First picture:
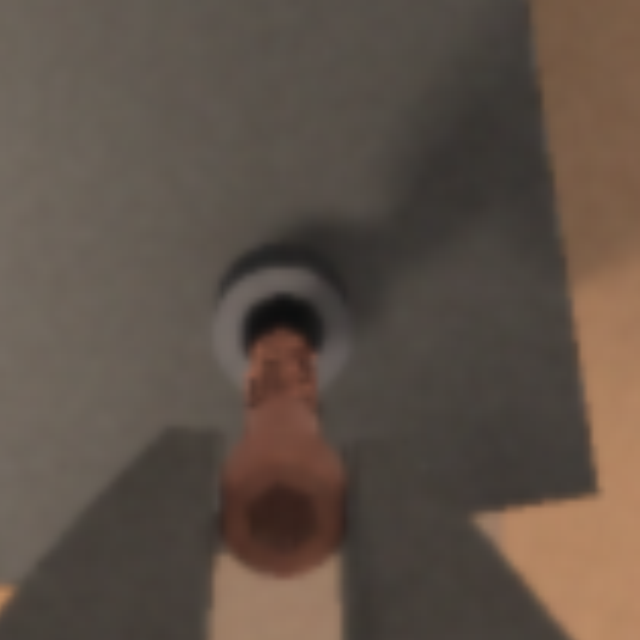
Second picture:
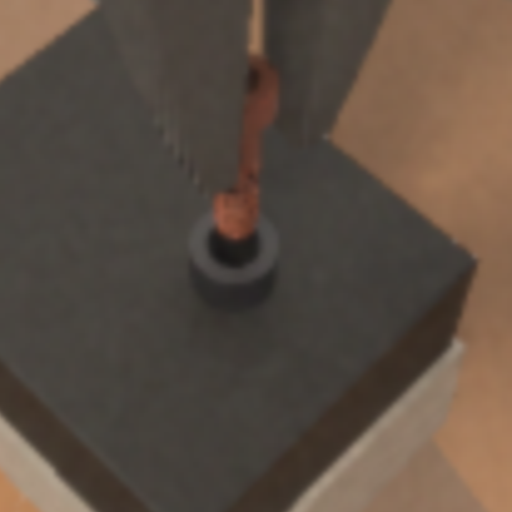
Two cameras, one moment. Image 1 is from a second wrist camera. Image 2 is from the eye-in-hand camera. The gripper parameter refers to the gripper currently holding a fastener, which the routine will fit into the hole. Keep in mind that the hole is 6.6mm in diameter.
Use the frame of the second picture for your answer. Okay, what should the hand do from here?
It's lined up and straight, so push it straight in.
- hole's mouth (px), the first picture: (282, 334)
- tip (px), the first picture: (282, 363)
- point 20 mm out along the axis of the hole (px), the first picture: (282, 426)
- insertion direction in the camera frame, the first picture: [0.00, -0.14, 0.99]
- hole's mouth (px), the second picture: (233, 243)
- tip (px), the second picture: (236, 219)
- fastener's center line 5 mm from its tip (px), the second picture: (236, 197)
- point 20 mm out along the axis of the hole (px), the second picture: (236, 153)
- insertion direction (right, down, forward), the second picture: [0.00, 0.56, 0.83]
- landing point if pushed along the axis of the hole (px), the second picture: (235, 245)
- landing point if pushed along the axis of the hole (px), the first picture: (282, 338)
